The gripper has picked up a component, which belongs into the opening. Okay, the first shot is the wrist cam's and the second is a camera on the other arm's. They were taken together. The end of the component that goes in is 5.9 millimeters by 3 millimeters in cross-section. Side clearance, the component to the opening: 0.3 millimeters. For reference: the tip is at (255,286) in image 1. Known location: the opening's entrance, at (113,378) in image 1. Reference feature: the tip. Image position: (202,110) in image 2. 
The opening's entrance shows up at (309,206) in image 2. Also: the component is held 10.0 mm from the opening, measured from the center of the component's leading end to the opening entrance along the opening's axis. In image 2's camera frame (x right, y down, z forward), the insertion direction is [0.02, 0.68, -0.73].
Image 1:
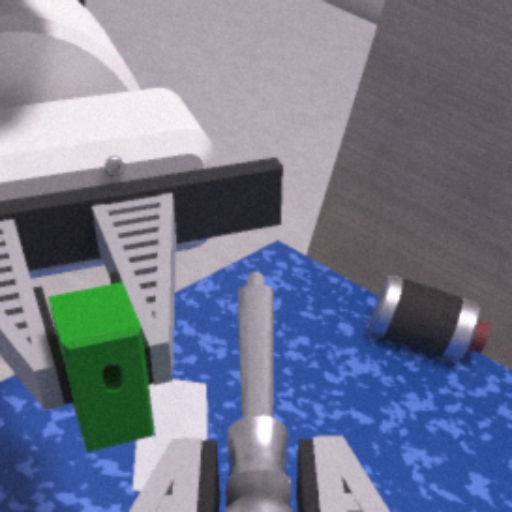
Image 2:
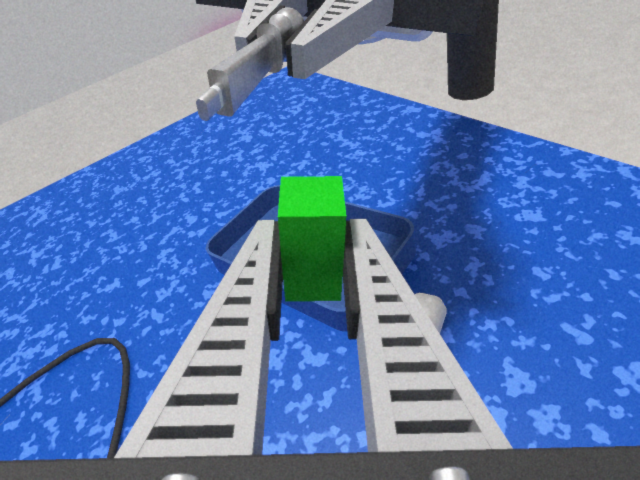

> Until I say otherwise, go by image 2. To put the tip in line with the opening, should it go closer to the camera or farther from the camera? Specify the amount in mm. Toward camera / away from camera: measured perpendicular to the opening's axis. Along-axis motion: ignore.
Farther, 15 mm
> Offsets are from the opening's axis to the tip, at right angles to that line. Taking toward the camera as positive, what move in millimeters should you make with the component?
-15 mm
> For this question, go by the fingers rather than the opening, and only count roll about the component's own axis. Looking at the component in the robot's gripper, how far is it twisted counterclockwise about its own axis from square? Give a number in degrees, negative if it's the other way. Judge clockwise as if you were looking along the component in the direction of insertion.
0
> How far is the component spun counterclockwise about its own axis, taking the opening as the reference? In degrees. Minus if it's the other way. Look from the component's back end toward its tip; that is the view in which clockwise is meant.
1
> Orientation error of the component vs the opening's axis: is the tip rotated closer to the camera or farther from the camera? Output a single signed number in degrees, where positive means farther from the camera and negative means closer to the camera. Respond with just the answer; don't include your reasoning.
6
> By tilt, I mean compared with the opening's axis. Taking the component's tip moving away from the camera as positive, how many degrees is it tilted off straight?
6°
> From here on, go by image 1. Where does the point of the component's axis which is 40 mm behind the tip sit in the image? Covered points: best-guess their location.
(257,452)
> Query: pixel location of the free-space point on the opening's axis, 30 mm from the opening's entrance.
(153,491)
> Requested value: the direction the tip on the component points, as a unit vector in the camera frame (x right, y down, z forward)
[-0.02, -0.71, 0.71]
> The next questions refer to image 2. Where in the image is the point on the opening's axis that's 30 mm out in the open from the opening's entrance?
(309,146)
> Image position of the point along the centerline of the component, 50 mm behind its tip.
(281,38)
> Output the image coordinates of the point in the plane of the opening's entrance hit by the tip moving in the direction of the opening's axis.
(194,130)
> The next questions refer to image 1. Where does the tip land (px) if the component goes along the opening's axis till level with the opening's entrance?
(236,255)
